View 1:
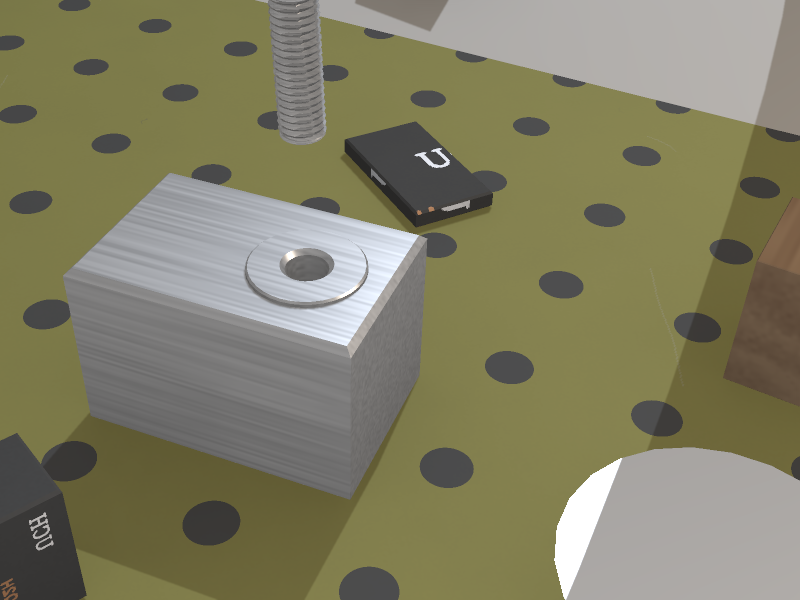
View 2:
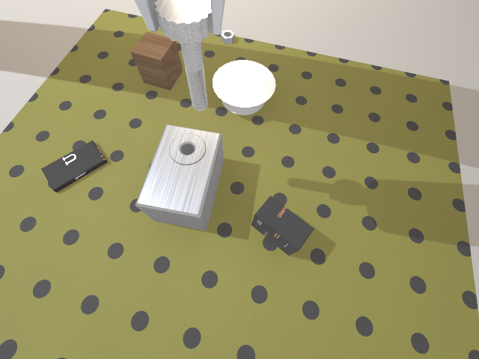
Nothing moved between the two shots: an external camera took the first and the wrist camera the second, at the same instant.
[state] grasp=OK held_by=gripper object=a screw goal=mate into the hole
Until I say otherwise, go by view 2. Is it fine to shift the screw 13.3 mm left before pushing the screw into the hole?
No. Tilt the screw's top 2° to the far side, pivoting on its tip. Then make that move, and push it straight in.
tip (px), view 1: (302, 133)
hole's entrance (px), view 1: (306, 264)
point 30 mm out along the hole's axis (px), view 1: (303, 130)
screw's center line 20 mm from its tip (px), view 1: (294, 21)
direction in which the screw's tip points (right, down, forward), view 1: [0.01, 0.77, 0.64]
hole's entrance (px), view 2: (187, 148)
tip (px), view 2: (200, 105)
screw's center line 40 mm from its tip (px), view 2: (188, 31)
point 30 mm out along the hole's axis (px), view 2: (177, 119)
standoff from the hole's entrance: 37.3 mm
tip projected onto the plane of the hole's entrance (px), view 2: (207, 144)
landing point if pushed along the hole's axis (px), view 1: (307, 307)

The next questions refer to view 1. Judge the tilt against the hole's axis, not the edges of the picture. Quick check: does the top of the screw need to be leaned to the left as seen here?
No.

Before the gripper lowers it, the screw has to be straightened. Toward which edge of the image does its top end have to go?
Right
